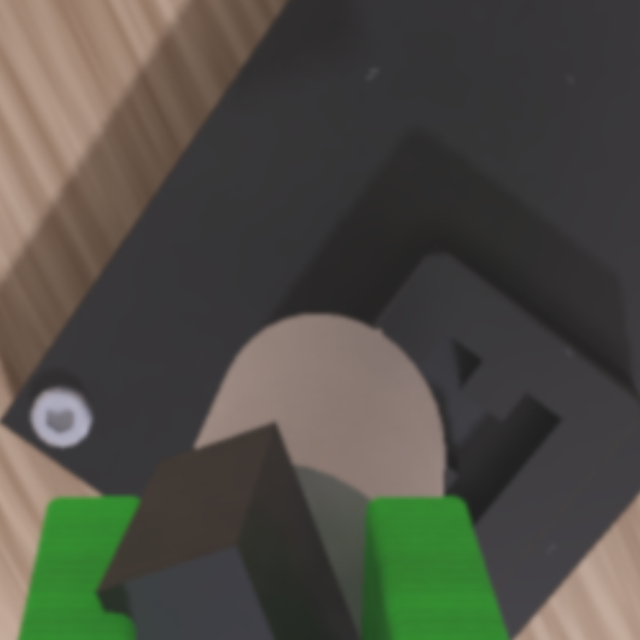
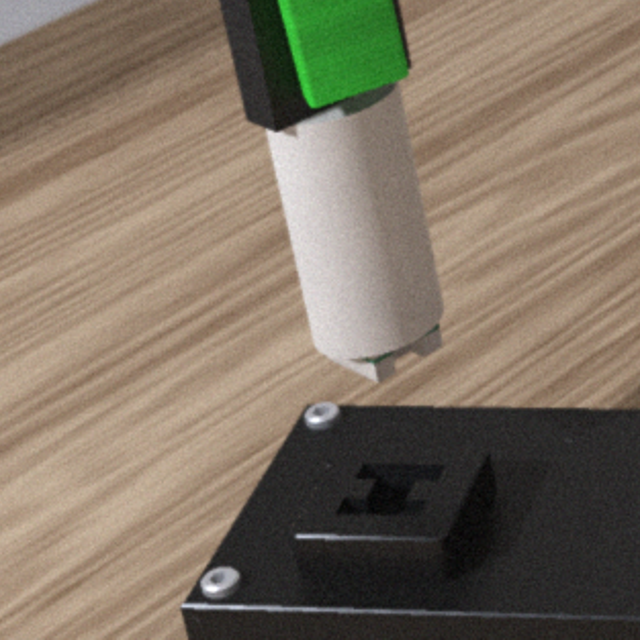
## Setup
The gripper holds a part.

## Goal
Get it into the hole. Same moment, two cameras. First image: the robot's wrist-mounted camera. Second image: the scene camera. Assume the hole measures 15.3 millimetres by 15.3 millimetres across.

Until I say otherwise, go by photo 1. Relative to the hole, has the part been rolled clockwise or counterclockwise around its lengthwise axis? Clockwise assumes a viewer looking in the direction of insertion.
clockwise
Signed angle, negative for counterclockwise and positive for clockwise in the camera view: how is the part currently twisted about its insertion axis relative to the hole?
33°
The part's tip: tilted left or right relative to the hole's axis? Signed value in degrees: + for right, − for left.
1
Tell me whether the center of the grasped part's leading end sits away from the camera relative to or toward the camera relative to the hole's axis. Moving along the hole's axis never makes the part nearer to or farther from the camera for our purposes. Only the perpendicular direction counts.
toward
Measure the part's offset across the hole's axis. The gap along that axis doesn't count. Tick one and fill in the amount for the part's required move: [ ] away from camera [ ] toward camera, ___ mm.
Away from camera, 6.3 mm
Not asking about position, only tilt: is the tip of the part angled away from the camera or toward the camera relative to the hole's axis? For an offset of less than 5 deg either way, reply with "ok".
ok
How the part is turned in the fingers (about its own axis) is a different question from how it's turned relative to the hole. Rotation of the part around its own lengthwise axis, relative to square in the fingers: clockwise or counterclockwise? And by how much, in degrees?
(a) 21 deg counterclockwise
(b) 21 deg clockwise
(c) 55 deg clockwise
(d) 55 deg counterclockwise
a
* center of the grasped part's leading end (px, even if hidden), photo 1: (334, 422)
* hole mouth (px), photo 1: (459, 433)
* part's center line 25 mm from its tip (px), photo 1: (315, 505)
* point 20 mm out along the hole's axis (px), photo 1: (463, 491)
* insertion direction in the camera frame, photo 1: [0.10, -0.38, 0.92]
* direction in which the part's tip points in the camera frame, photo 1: [0.12, -0.38, 0.92]
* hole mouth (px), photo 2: (391, 489)
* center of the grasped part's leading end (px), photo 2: (385, 354)
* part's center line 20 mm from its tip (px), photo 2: (364, 255)
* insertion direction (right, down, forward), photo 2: [0.09, 0.89, 0.44]
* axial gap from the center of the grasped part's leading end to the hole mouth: 19.0 mm
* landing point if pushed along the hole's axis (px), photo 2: (403, 444)
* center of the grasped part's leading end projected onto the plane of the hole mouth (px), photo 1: (341, 373)
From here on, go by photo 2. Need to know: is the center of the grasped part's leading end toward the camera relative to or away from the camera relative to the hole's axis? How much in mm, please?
away, 13.5 mm
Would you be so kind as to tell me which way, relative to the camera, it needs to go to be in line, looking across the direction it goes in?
Toward the camera
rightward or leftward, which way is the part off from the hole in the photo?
rightward
